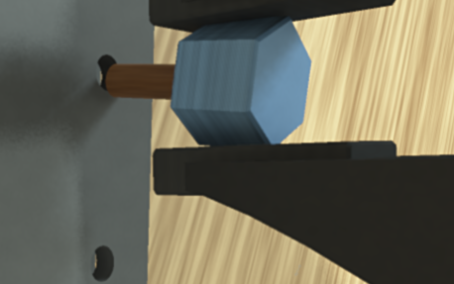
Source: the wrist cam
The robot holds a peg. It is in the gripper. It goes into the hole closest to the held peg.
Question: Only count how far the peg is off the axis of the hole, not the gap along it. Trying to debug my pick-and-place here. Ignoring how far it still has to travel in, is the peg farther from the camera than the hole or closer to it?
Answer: Farther

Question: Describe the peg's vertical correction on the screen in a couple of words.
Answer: Move it up

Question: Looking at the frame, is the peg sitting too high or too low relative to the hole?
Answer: Too low

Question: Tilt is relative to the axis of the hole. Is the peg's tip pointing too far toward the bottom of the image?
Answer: No

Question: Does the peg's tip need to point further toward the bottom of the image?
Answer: Yes

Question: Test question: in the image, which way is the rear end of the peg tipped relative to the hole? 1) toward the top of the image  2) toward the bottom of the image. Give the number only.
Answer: 2

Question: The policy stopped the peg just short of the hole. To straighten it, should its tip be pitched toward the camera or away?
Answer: Its tip should be pitched toward the camera.
